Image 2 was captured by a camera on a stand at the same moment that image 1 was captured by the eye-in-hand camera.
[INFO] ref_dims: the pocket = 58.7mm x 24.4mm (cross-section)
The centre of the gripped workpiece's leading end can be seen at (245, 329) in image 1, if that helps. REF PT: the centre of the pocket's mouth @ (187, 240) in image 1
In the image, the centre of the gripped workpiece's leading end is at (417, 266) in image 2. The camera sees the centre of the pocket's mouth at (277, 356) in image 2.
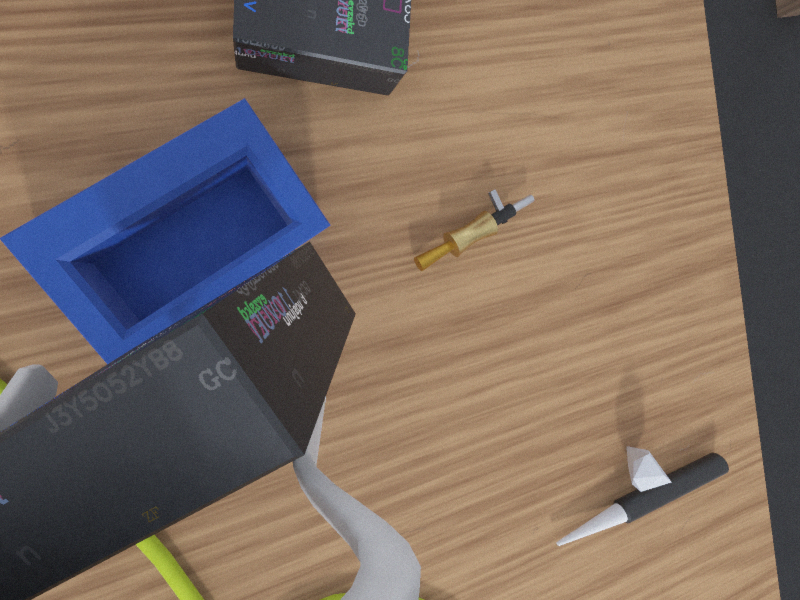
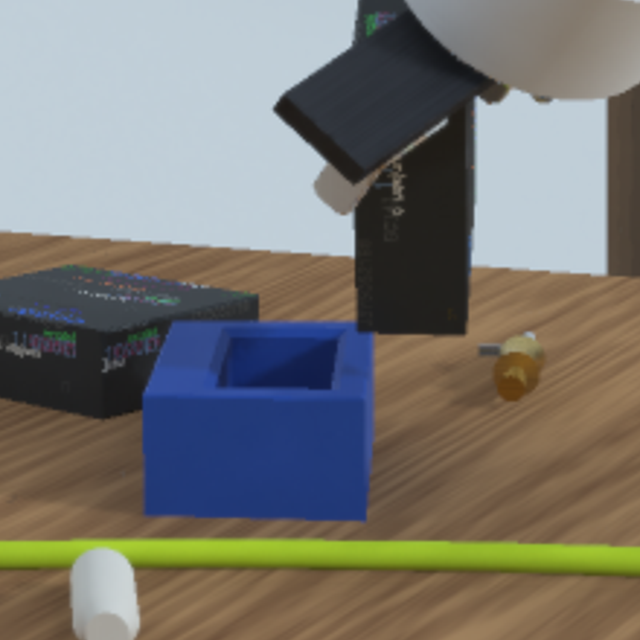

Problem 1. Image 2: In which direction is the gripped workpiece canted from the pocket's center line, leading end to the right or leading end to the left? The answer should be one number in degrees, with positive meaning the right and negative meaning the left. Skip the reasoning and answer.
1
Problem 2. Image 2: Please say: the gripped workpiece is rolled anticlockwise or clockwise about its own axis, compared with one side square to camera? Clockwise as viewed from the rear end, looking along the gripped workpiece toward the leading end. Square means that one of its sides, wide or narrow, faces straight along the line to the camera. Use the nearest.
clockwise
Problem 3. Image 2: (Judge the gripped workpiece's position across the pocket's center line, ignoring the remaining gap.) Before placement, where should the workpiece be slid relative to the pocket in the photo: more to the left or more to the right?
It should be slid more to the left.
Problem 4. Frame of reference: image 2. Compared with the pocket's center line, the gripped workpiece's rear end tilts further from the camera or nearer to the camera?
nearer
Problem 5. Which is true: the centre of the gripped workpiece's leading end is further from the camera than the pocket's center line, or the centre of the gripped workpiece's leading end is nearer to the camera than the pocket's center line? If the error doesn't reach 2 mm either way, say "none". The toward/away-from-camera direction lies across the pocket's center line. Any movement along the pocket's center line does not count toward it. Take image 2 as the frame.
none
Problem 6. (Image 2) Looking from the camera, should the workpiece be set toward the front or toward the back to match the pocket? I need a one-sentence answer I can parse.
It should be set toward the back.
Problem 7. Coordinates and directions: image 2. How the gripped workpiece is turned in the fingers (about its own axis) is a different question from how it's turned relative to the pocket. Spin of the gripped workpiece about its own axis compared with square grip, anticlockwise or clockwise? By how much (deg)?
31 degrees anticlockwise
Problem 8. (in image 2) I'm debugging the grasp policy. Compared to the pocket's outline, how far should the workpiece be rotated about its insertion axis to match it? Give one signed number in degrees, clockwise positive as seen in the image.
-2°
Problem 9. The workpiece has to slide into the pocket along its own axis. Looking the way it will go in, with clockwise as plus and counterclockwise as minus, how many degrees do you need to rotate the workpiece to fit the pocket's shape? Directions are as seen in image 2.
-2°
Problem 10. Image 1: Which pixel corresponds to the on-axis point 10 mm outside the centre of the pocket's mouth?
(182, 237)
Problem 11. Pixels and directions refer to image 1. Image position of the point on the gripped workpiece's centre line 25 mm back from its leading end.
(207, 365)
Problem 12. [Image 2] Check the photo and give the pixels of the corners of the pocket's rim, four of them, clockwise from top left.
(230, 328), (338, 329), (330, 387), (212, 385)
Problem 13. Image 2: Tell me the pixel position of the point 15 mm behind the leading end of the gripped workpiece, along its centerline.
(417, 207)
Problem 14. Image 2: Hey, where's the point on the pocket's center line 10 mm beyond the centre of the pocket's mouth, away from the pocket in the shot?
(277, 312)
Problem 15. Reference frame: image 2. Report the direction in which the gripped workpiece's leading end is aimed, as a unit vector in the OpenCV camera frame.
[0.15, 0.86, 0.49]
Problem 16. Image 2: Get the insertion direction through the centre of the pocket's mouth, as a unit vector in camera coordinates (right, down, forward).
[0.05, 0.99, 0.16]
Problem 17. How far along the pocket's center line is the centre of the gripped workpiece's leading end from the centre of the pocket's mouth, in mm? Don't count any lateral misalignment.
20.6 mm
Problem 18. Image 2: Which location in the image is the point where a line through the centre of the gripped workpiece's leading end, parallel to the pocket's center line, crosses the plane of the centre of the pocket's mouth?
(418, 358)
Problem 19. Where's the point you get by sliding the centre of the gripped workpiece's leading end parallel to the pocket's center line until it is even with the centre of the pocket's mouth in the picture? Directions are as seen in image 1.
(247, 321)
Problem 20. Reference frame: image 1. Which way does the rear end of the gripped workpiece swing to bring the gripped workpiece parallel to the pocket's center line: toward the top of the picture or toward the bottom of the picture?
up
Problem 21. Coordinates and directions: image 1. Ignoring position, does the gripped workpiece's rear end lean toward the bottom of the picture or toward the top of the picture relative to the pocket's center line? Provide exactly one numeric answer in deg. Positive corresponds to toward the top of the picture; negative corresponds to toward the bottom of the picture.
-11
